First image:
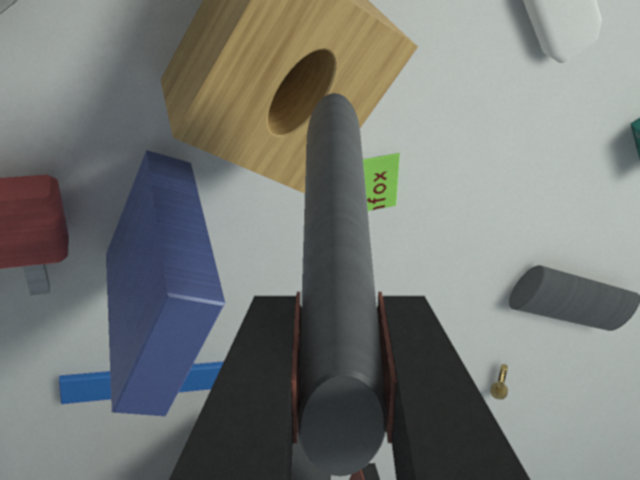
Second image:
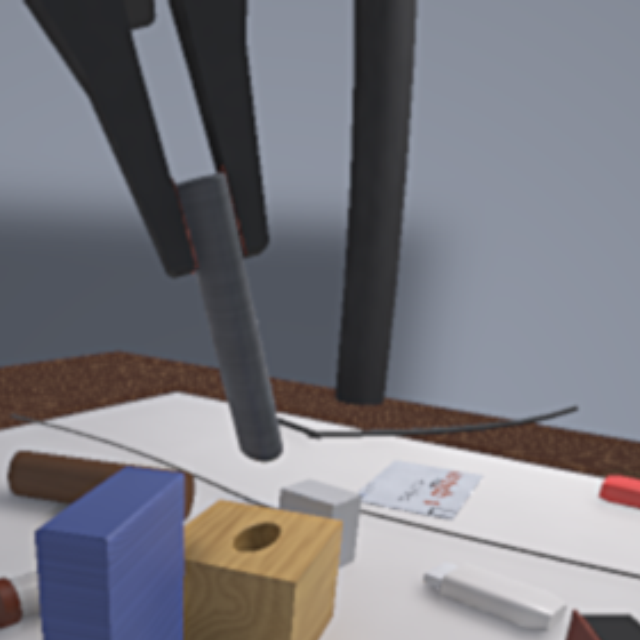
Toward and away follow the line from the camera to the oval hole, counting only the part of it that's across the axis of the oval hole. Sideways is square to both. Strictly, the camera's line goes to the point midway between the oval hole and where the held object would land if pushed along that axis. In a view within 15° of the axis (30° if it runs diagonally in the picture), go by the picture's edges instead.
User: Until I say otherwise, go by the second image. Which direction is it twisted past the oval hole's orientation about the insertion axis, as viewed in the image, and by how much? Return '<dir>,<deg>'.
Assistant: counterclockwise,35
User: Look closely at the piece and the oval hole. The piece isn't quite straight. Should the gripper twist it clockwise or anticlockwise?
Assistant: clockwise
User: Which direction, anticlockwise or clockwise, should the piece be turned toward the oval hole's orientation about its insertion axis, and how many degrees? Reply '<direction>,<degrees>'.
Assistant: clockwise,35
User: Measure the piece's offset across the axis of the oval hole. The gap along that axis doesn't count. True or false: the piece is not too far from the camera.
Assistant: False
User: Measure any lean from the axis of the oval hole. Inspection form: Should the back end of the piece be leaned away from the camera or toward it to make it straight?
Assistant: The back end should be leaned 6° away from the camera.
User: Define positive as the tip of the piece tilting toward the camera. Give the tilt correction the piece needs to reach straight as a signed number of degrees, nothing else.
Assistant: 6
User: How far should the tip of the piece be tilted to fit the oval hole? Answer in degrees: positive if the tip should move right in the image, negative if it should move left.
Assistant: -15°
